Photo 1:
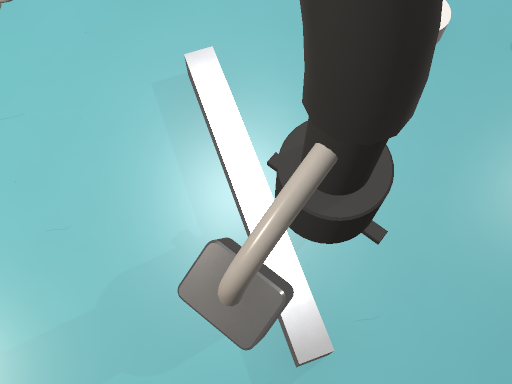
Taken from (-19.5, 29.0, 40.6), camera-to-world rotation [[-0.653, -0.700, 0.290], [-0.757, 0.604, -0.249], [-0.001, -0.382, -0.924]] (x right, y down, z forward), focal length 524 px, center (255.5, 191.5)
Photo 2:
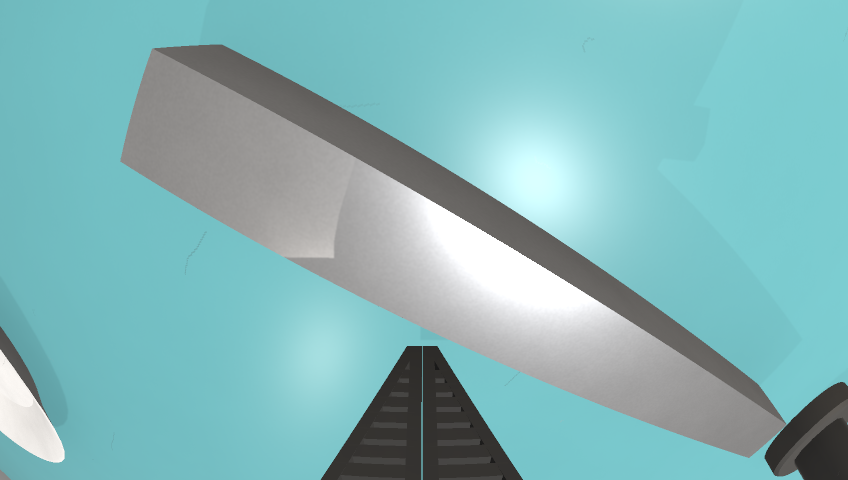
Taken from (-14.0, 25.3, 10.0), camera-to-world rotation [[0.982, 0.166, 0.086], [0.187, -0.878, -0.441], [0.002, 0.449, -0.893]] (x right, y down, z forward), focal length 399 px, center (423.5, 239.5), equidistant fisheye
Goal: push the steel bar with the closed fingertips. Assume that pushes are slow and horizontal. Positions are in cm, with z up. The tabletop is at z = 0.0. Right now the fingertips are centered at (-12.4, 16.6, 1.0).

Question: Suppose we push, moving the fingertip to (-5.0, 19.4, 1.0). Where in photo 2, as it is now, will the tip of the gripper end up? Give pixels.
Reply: (658, 320)

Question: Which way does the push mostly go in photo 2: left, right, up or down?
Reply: right

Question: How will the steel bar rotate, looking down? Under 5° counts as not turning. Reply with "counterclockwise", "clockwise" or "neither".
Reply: neither

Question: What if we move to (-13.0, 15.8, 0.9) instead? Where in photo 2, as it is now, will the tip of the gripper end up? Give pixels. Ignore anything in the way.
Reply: (398, 375)
